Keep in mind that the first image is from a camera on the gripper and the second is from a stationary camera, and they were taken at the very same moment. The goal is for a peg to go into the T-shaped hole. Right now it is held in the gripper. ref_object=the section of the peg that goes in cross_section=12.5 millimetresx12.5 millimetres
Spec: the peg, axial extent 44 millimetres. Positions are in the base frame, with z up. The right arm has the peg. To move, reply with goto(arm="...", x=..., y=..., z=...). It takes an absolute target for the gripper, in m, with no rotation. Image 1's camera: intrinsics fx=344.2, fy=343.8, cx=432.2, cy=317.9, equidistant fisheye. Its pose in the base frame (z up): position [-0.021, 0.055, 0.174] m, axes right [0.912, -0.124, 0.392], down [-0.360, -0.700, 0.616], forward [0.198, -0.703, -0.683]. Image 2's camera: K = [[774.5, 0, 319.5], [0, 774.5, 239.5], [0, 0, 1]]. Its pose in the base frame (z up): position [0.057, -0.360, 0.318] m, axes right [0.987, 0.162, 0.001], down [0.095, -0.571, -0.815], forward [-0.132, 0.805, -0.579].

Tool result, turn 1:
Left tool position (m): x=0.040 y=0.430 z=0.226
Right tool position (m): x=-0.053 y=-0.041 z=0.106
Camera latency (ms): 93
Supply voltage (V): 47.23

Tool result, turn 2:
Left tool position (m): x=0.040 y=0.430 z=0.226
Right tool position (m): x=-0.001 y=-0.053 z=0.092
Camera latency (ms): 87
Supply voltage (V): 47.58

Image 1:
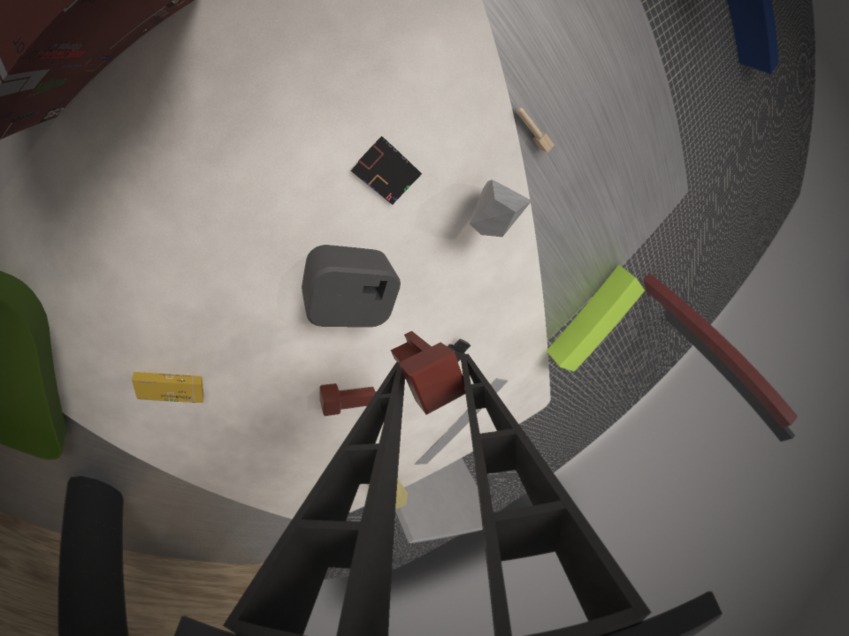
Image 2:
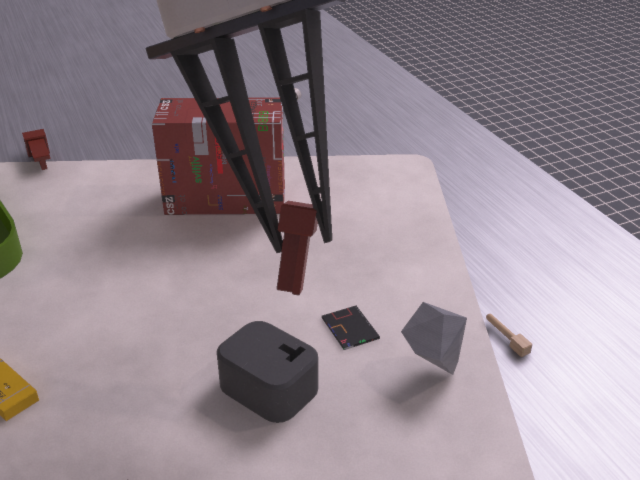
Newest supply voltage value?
47.58 V
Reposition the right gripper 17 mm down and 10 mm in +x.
goto(arm="right", x=0.009, y=-0.053, z=0.075)
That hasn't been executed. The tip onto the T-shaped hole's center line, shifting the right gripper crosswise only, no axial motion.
goto(arm="right", x=-0.002, y=-0.050, z=0.092)
